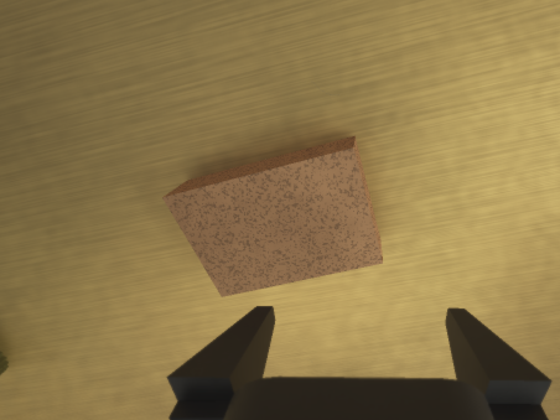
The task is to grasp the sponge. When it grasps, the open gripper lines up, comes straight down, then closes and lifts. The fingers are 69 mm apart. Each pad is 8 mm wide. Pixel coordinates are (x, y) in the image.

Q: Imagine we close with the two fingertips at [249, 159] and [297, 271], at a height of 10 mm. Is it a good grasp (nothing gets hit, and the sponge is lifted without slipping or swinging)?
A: Yes
